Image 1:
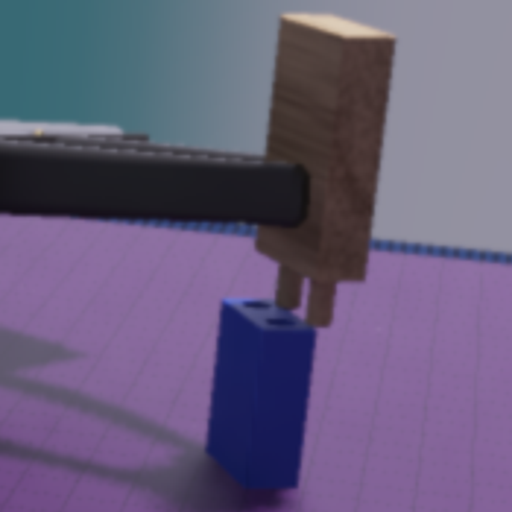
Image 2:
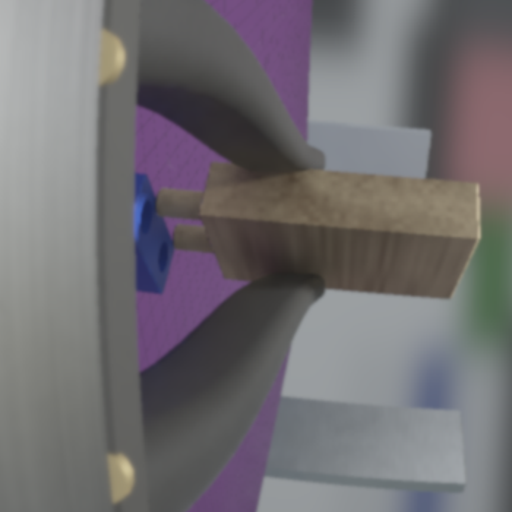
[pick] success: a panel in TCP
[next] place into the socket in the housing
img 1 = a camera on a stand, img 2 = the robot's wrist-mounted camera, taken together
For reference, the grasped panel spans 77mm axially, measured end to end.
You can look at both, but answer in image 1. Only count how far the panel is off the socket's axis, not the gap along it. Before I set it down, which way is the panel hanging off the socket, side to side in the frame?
Right
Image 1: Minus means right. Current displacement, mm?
-9 mm
